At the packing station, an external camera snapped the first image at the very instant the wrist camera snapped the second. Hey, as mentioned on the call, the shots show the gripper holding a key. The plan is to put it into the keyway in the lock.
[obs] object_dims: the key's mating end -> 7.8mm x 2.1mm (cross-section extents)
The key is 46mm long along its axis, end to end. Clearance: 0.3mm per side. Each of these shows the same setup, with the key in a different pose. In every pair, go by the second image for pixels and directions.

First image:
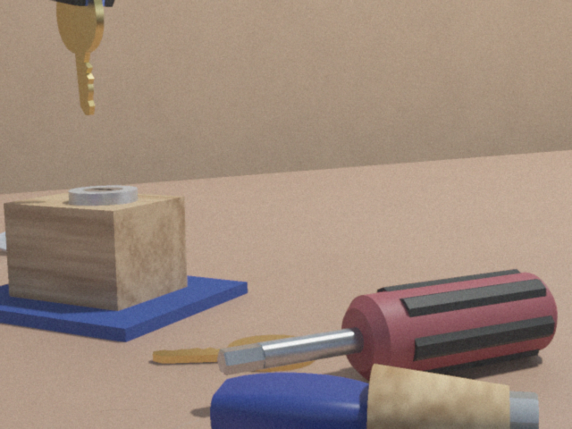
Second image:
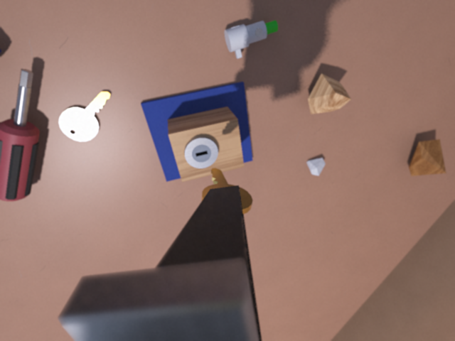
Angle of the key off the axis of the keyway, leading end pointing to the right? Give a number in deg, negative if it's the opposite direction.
-2
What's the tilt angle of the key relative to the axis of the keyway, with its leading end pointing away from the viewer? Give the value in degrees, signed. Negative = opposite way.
2

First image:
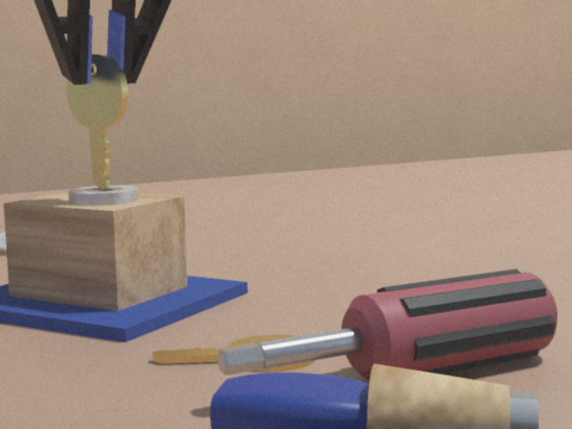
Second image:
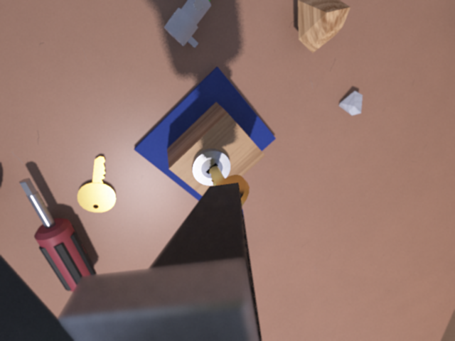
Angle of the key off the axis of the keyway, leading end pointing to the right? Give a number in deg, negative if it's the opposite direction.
-2
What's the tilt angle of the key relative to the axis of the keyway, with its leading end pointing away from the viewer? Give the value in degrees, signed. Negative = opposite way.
1
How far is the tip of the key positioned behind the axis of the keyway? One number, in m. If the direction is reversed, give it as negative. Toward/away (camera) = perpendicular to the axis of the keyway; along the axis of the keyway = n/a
0.0003
